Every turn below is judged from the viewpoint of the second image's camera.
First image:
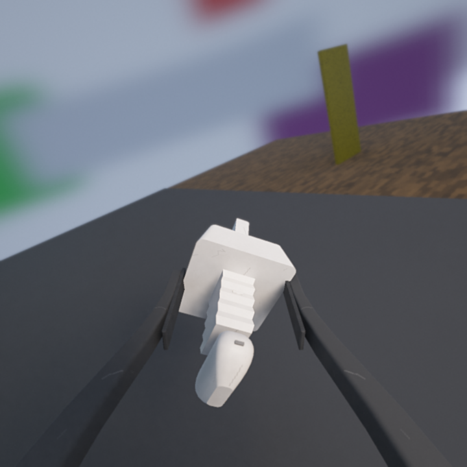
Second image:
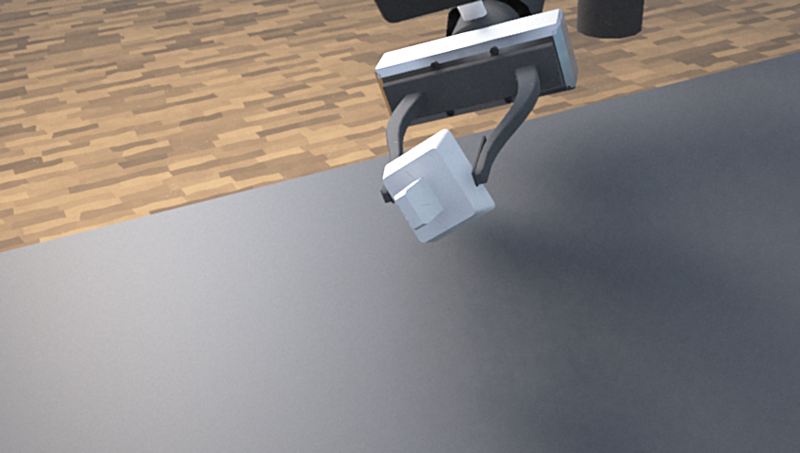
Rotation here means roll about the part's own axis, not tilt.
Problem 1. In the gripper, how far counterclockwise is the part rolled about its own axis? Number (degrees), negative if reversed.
18.9
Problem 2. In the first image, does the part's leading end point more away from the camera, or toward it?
Away
